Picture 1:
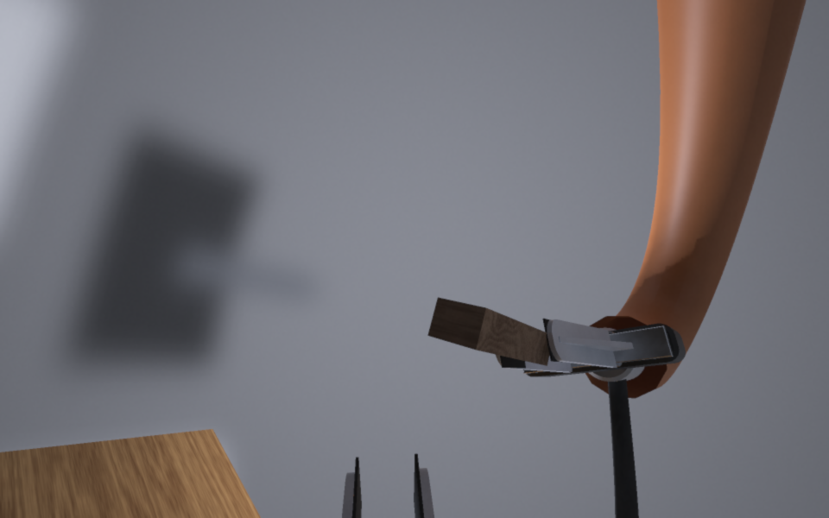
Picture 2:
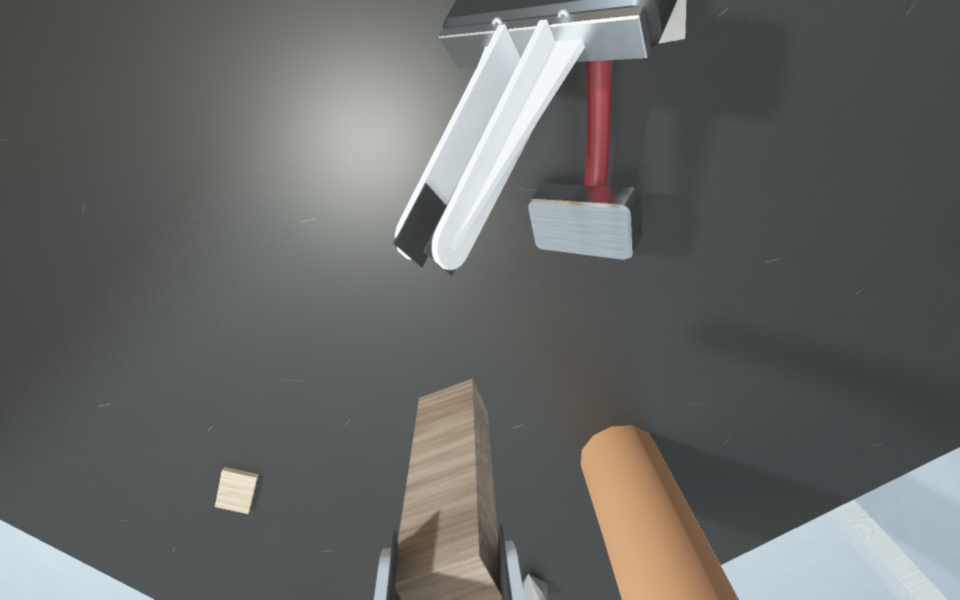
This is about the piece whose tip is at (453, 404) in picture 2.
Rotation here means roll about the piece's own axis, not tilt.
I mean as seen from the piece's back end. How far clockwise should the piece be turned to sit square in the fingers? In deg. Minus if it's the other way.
22

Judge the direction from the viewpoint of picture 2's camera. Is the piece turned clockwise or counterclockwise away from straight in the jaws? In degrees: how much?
counterclockwise, 22°

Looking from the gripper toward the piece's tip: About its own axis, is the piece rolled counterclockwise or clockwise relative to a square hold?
counterclockwise
